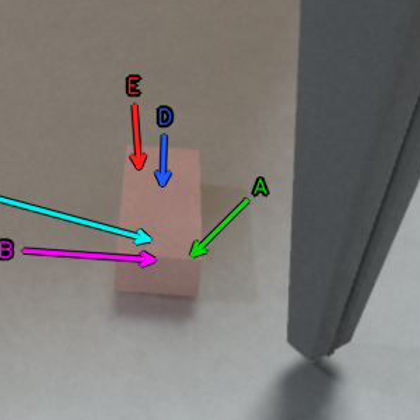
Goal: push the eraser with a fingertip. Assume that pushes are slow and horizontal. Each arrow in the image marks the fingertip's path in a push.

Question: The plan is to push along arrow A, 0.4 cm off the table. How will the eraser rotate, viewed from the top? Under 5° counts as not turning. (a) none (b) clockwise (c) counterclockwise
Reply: b
